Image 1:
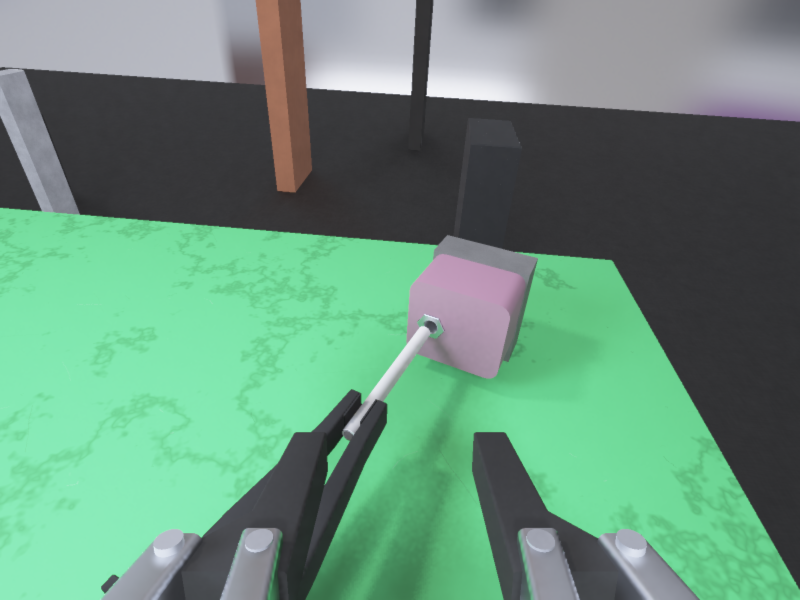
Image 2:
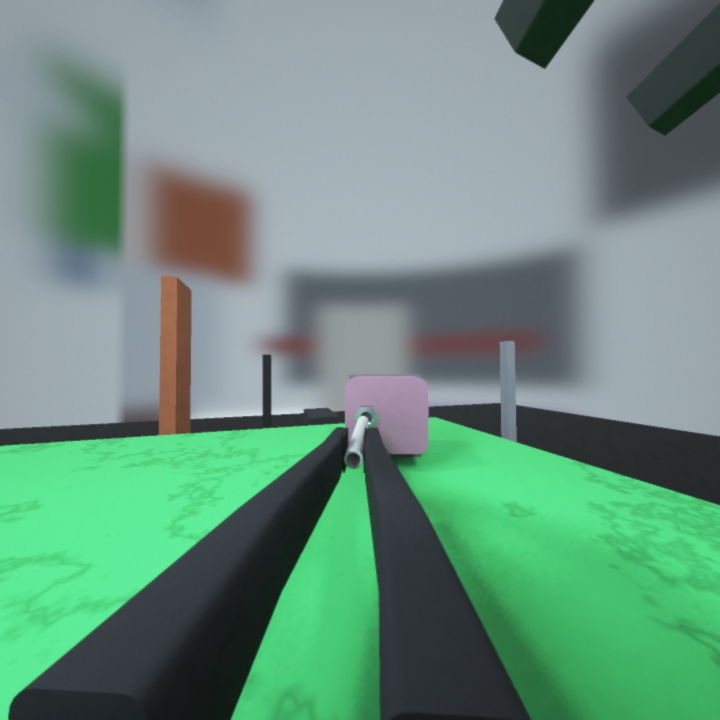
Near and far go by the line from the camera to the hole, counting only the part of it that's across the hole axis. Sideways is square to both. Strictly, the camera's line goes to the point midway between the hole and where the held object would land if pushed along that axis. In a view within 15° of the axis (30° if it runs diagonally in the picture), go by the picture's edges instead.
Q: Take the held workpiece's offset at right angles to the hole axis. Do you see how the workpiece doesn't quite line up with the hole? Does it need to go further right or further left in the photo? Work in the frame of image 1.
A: It needs to go further right.
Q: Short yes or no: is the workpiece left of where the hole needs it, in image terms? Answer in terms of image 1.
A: Yes
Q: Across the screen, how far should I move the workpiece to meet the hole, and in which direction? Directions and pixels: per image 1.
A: 1.5 mm to the right
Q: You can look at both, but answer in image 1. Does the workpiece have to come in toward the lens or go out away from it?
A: in
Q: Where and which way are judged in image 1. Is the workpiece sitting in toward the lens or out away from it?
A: out
